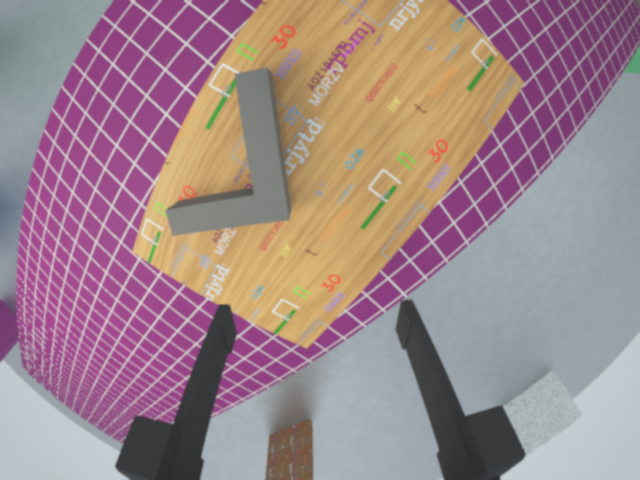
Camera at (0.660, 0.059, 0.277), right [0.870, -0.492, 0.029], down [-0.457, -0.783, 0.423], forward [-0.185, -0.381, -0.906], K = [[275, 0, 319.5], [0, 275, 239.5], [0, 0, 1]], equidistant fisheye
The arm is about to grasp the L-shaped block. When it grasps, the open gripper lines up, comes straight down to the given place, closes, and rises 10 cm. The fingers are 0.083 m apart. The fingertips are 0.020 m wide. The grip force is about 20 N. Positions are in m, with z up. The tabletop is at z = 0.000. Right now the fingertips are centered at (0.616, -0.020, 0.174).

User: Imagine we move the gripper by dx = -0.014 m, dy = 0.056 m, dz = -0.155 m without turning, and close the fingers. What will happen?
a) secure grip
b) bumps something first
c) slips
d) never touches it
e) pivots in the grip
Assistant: a

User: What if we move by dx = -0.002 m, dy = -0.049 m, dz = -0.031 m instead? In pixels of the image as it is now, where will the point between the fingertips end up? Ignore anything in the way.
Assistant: (348, 335)

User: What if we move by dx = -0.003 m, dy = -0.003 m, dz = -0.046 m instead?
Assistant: (312, 276)

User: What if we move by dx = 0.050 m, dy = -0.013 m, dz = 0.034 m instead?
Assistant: (443, 342)

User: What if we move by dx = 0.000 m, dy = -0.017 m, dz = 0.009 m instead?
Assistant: (333, 351)
